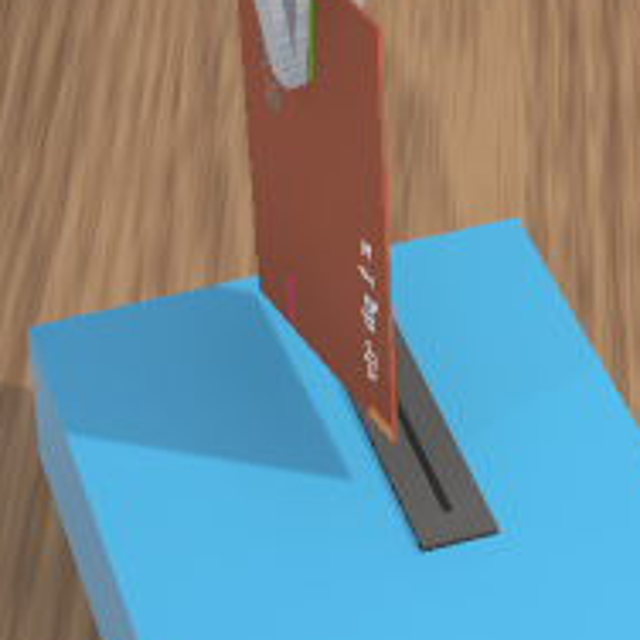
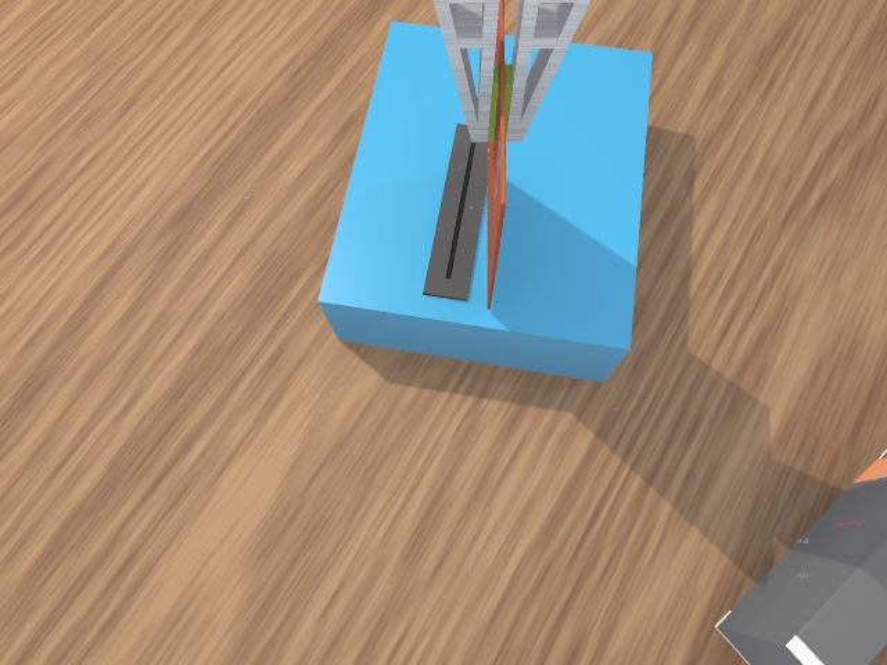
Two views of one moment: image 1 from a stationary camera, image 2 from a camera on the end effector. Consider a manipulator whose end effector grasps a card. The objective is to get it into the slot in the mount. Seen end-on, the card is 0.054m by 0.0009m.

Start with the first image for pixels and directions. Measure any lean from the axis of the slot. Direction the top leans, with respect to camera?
Away from the camera.

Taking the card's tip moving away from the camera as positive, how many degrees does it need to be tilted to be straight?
9°

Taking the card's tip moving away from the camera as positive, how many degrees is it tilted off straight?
-9°

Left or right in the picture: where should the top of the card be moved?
Right

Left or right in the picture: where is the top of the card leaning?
Left

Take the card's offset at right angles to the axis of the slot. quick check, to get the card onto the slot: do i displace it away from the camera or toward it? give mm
toward the camera, 5.6 mm

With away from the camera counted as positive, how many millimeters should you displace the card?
-5.6 mm

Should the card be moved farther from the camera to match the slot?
No

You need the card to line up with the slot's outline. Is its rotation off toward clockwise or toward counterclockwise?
It's off toward counterclockwise.

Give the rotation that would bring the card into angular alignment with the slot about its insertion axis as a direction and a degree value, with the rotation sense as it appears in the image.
clockwise 9 deg

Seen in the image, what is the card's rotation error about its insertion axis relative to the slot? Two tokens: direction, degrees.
anticlockwise 9

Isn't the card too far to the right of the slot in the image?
No
